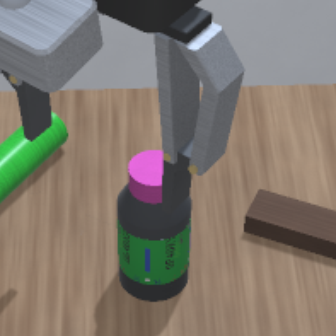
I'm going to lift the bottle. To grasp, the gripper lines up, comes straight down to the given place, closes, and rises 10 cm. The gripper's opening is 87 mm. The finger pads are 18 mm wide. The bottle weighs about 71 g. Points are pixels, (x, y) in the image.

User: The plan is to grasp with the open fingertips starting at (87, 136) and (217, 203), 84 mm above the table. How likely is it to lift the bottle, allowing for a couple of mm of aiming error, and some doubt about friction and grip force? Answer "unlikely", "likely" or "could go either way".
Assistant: likely
